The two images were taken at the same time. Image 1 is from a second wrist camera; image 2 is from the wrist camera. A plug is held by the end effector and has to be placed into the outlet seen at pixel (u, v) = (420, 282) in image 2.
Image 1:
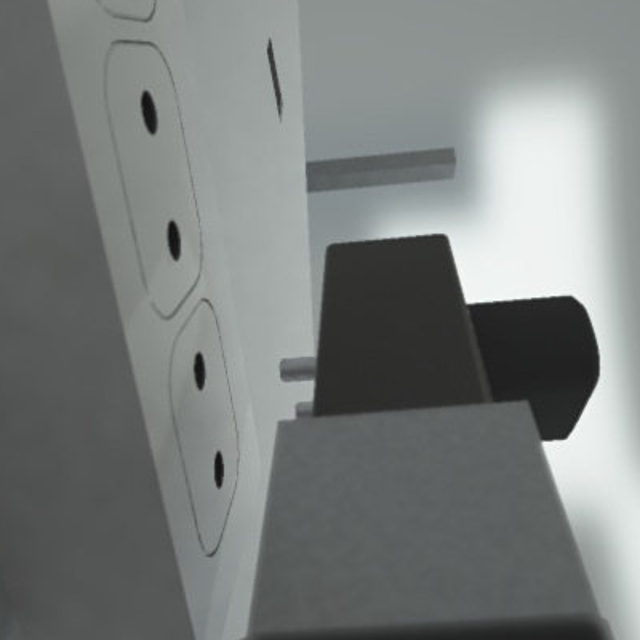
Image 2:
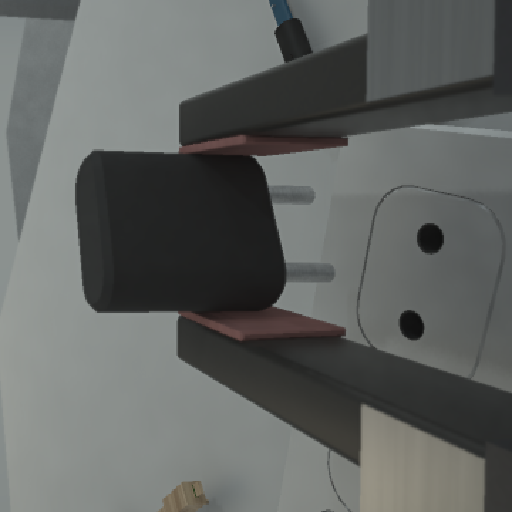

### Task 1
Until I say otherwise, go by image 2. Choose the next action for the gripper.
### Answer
Roll the plug 35 degrees clockwise, as seen from its rear end. Shift the plug 11.0 mm toward the bottom of the picture and 15.5 mm to the near side. Then guide it straight in.

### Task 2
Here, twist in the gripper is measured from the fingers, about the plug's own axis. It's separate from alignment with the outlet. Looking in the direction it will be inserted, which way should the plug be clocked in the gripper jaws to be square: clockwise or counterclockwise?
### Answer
Clockwise
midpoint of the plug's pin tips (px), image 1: (288, 393)
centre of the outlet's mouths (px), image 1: (209, 421)
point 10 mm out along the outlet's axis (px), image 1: (268, 417)
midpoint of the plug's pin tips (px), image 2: (320, 233)
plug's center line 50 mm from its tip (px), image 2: (113, 230)
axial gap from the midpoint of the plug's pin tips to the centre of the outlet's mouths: 10.7 mm
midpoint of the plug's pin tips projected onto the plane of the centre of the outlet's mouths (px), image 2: (360, 233)
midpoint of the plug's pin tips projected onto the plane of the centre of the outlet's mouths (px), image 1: (235, 397)
